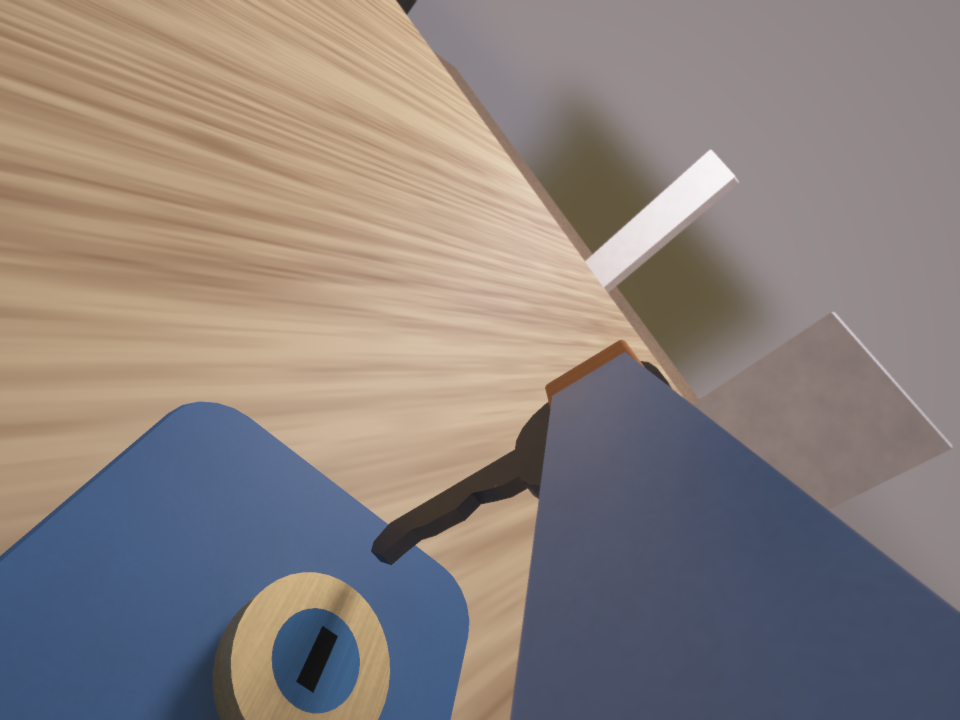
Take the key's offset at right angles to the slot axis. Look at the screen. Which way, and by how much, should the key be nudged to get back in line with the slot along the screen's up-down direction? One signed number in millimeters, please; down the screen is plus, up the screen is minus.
+8.5 mm
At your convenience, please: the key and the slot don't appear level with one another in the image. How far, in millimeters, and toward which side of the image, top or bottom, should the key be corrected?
Toward the bottom, 8.5 mm
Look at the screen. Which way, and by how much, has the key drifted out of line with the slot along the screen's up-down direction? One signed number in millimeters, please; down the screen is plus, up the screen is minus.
-8.5 mm
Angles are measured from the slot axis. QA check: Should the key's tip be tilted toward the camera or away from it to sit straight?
The tip should be tilted 17° away from the camera.
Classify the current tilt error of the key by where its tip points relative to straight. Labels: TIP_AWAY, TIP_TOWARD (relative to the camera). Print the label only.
TIP_TOWARD
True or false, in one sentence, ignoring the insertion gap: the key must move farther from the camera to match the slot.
False, it must not move farther from the camera.
